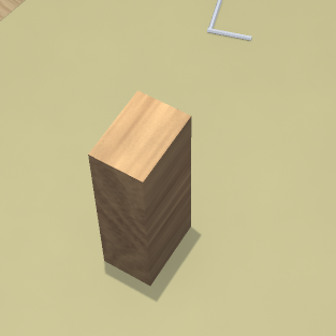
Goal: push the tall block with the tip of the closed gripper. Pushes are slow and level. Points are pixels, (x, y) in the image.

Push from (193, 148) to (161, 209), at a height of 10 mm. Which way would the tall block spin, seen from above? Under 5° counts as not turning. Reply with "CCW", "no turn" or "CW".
no turn
